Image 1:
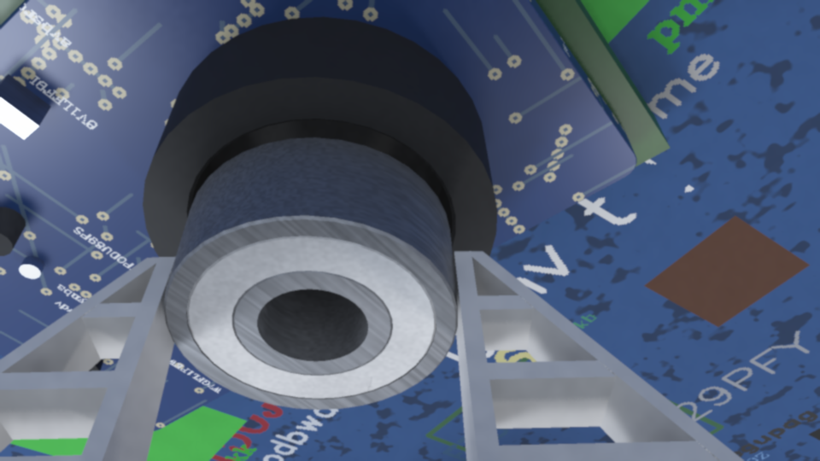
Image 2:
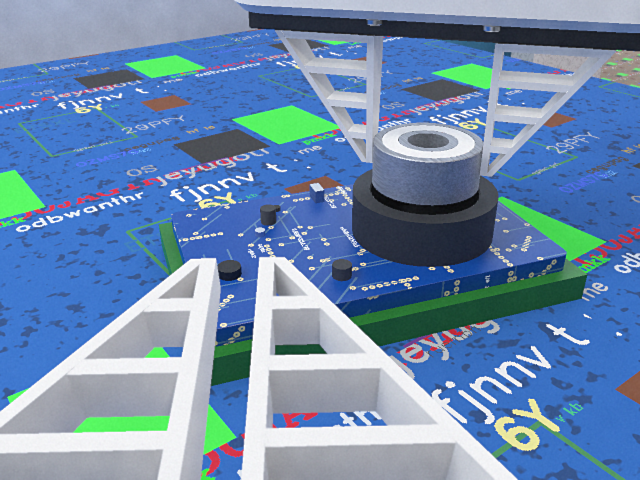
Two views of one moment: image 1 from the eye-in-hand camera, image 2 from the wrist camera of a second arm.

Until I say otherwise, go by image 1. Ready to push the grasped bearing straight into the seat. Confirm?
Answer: Yes. It's lined up and straight, so slide it straight in.
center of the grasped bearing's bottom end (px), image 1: (320, 244)
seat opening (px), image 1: (323, 231)
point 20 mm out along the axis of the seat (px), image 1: (313, 339)
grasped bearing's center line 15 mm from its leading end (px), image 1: (313, 326)
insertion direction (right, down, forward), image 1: [-0.02, -0.67, 0.74]
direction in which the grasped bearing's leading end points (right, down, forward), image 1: [-0.02, -0.67, 0.74]
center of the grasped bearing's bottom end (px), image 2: (424, 181)
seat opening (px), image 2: (424, 189)
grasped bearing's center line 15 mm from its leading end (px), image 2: (428, 140)
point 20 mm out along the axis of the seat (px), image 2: (428, 135)
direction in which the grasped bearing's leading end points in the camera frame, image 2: [0.01, 0.87, 0.49]
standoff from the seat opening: 3.0 mm
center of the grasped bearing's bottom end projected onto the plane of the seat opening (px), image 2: (424, 189)
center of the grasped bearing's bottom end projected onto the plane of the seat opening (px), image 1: (322, 230)
